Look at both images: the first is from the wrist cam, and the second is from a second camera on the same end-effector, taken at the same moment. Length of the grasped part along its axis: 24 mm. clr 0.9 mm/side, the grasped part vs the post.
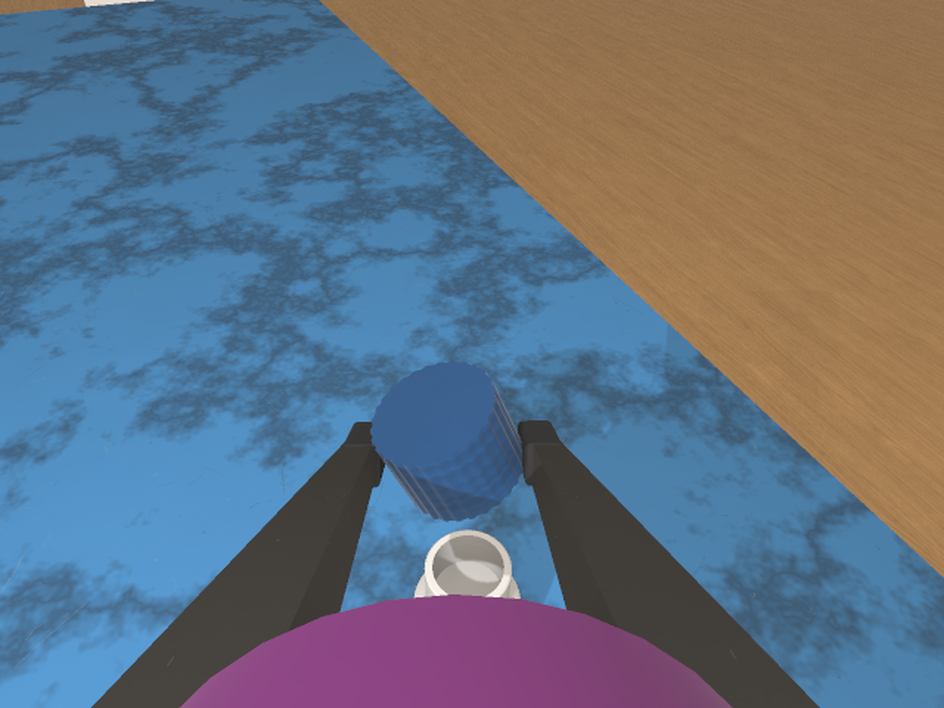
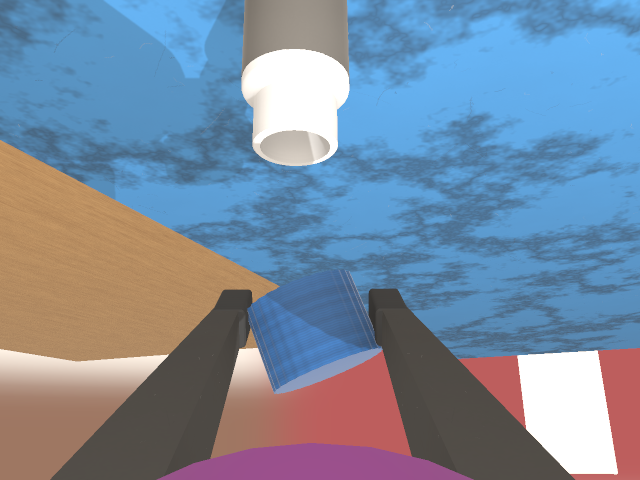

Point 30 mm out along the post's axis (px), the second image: (294, 235)
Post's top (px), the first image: (468, 566)
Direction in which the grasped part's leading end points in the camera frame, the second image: [-0.36, -0.87, 0.33]
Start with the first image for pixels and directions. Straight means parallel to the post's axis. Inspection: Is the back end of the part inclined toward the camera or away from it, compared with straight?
The back end is inclined 1.8° toward the camera.
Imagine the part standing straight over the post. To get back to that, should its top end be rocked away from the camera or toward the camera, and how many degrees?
Away from the camera, 1.8 degrees.
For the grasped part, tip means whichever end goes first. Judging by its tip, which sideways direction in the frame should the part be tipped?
Left
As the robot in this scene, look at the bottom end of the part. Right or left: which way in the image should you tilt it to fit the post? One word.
left
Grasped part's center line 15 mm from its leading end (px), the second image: (317, 342)
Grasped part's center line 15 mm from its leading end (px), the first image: (445, 432)
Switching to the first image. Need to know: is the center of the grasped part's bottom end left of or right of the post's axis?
Left
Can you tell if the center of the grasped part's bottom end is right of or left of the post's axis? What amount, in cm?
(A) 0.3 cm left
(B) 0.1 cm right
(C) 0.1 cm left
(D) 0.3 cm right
C
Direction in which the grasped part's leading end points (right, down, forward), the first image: [0.35, 0.69, 0.64]
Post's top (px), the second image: (295, 147)
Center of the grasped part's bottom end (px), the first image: (465, 467)
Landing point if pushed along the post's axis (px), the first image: (463, 565)
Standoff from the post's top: 4.9 cm
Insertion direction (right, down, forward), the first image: [-0.01, 0.75, 0.66]
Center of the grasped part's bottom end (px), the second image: (298, 294)
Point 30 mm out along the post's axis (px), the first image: (469, 509)
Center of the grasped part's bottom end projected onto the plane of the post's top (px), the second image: (299, 148)
